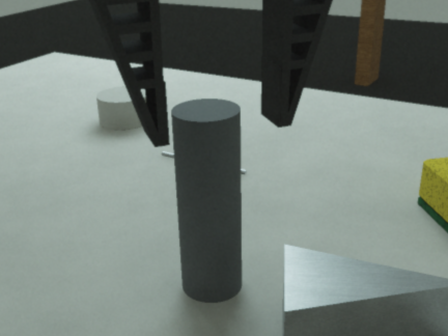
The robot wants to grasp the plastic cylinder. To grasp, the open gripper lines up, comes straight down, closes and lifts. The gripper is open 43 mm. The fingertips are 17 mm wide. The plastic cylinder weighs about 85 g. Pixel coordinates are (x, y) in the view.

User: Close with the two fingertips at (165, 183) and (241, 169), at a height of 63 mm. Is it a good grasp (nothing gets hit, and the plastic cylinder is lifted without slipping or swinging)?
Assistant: Yes
